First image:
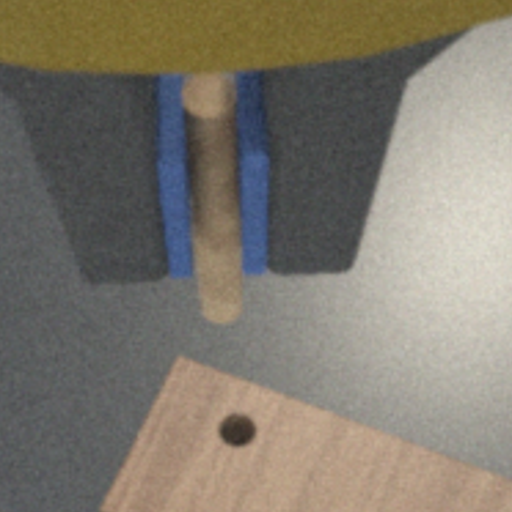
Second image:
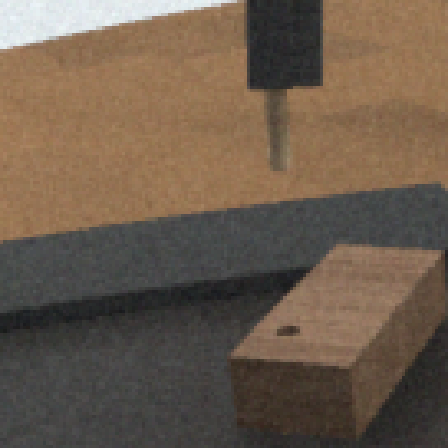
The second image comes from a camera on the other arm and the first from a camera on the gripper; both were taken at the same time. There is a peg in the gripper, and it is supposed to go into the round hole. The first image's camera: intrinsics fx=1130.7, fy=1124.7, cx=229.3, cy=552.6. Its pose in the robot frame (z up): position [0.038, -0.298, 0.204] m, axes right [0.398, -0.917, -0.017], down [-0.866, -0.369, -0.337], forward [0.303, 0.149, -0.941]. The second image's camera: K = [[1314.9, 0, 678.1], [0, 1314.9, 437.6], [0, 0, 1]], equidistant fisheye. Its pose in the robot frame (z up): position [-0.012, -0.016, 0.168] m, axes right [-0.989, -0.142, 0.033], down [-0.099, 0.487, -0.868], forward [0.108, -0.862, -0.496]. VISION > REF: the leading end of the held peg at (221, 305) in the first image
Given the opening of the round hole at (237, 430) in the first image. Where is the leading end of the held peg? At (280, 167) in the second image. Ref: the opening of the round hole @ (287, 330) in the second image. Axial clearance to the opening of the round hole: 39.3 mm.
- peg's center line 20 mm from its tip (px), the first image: (215, 205)
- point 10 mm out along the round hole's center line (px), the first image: (236, 400)
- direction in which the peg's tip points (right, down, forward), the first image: [0.03, 0.34, 0.94]
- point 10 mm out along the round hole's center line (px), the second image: (283, 290)
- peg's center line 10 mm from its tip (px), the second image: (276, 123)
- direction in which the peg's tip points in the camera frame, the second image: [-0.04, 0.86, 0.50]
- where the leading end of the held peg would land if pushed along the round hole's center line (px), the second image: (295, 332)
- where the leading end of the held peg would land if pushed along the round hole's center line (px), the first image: (227, 440)
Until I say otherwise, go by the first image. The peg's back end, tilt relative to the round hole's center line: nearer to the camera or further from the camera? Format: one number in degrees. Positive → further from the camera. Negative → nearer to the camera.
0
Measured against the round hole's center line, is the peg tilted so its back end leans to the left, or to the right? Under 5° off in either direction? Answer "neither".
neither
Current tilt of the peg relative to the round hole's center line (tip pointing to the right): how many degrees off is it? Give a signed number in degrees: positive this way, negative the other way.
1
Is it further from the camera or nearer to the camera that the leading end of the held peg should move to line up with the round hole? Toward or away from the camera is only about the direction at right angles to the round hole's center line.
further
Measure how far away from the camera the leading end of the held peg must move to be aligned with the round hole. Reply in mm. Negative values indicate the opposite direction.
1.8
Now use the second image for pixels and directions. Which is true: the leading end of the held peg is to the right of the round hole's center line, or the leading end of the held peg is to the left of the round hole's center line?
right
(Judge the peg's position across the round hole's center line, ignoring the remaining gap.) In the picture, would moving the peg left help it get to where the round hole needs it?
Yes
